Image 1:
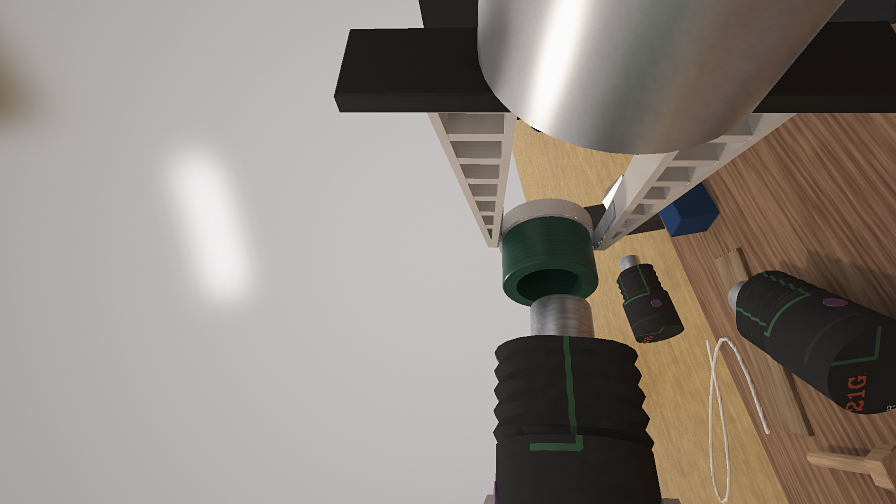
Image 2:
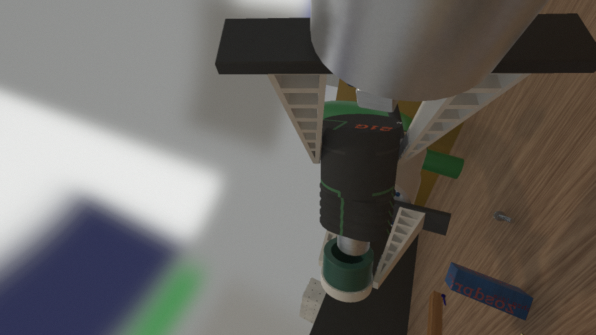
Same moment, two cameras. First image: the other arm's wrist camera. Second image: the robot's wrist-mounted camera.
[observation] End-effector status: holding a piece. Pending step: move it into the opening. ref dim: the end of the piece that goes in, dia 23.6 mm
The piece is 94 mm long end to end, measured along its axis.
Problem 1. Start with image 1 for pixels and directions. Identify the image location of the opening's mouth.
(549, 286)
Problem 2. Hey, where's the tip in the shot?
(559, 307)
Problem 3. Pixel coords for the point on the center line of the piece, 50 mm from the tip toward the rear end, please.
(570, 443)
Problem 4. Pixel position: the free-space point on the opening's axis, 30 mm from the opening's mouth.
(556, 357)
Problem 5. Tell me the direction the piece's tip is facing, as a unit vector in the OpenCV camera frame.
[0.09, -0.81, 0.57]
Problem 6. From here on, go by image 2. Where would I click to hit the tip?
(353, 245)
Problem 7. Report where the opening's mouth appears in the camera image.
(348, 251)
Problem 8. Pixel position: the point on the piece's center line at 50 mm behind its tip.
(356, 185)
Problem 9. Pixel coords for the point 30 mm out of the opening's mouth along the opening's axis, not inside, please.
(351, 218)
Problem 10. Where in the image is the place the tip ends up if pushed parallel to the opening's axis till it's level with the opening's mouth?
(352, 254)
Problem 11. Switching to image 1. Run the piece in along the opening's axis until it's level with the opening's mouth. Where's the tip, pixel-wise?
(557, 289)
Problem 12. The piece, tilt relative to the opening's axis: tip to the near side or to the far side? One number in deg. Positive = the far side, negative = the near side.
0
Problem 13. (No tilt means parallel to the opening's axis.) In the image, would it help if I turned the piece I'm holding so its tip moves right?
No
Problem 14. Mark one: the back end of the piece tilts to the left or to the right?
left
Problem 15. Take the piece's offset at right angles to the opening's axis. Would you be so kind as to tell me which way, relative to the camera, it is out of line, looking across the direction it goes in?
Away from the camera
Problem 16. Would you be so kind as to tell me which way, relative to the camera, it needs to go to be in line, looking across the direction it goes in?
Toward the camera
